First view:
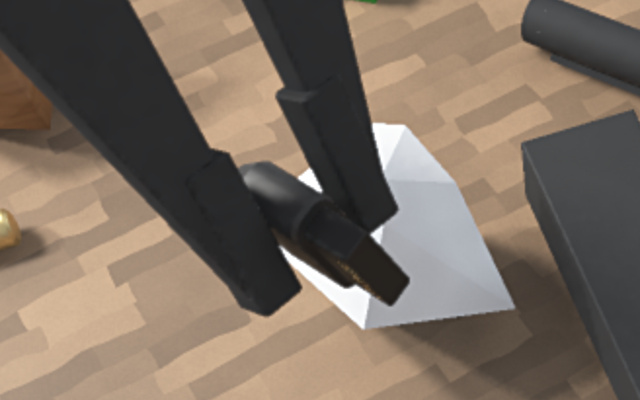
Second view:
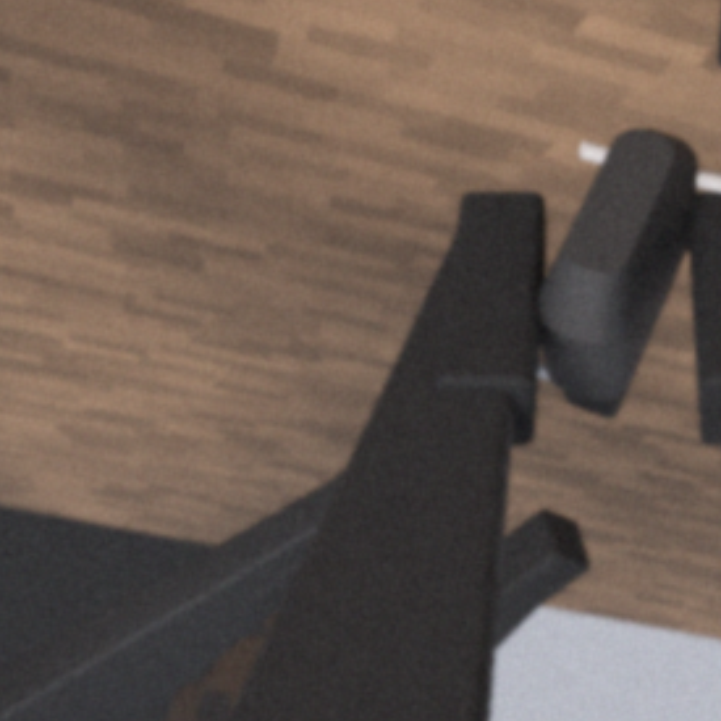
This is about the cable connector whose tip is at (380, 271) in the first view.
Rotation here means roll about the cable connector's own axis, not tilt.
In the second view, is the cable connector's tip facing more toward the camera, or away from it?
Away

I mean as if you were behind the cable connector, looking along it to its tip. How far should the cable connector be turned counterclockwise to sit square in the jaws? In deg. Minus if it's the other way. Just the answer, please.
22

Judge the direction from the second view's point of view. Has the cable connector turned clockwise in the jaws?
Yes

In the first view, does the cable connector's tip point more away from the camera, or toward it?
Toward

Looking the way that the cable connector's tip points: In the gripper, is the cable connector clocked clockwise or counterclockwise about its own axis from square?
Clockwise
